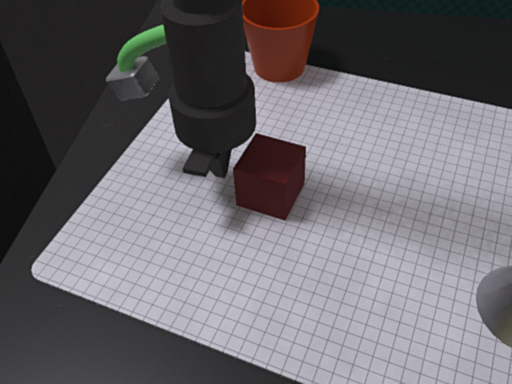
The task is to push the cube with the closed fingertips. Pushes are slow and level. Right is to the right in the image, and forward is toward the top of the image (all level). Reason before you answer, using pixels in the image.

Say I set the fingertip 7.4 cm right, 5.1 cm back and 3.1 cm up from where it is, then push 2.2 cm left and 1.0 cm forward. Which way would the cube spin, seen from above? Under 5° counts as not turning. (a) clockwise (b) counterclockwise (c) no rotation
Center of mass: [270, 176]
Path: [305, 191] to [278, 183]
Looking along the push, its line passes 2.2 cm left of the center of mass.
Pushing on the left turns it clockwise.
Answer: a
